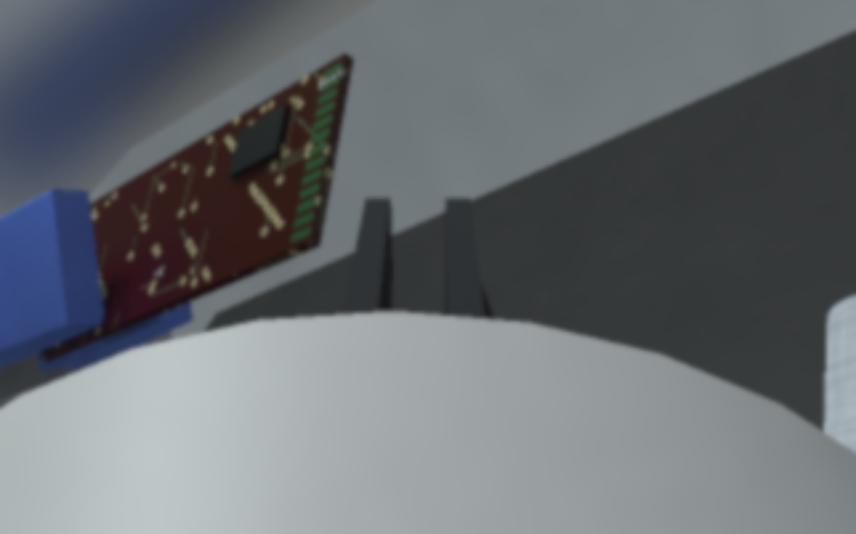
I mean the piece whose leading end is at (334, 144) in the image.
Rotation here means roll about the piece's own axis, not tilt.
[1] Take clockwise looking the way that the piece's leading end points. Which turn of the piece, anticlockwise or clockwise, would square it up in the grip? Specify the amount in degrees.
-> clockwise, 24°
